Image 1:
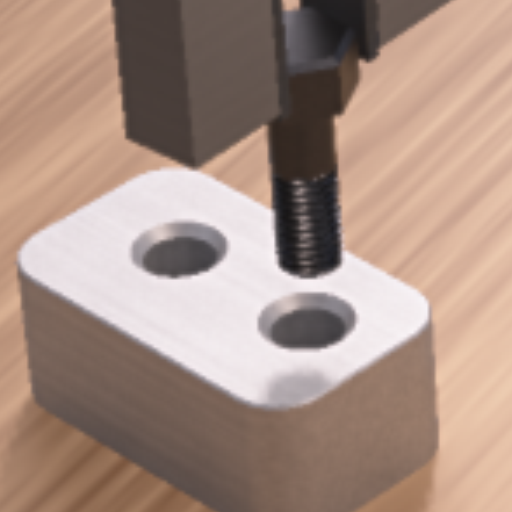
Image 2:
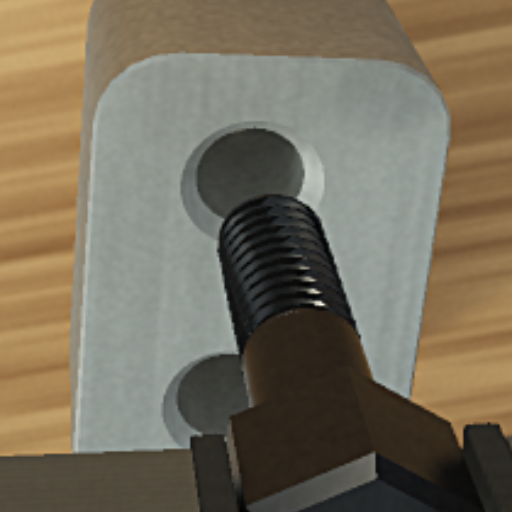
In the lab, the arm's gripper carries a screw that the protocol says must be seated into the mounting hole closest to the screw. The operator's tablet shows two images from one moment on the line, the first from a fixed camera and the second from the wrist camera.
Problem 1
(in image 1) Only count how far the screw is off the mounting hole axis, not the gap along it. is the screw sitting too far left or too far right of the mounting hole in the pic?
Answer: too far right

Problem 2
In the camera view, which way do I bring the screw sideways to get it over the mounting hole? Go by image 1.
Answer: To the left

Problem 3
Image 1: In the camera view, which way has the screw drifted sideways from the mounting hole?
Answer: To the right

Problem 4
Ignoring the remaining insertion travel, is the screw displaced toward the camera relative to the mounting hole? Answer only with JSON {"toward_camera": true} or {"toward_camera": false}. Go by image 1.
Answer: {"toward_camera": true}
